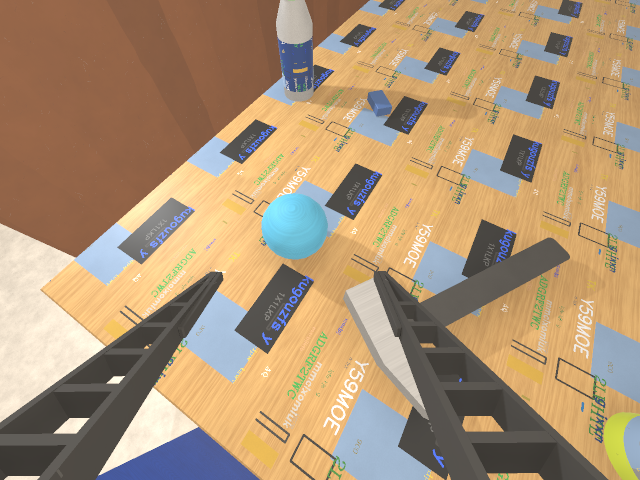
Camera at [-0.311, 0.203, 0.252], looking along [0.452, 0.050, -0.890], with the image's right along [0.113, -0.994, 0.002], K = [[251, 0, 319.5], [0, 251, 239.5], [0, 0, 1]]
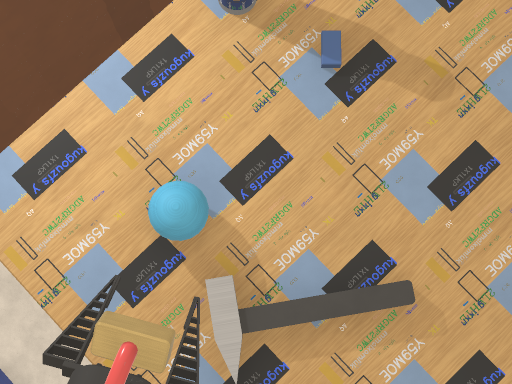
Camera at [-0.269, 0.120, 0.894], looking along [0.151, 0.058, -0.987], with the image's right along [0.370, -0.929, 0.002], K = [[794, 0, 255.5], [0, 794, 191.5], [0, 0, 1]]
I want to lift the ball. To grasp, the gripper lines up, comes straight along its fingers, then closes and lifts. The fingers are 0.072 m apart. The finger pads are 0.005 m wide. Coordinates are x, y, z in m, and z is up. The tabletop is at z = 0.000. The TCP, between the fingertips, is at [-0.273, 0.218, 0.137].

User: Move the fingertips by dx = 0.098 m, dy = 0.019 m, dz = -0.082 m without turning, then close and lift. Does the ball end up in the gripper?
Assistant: No
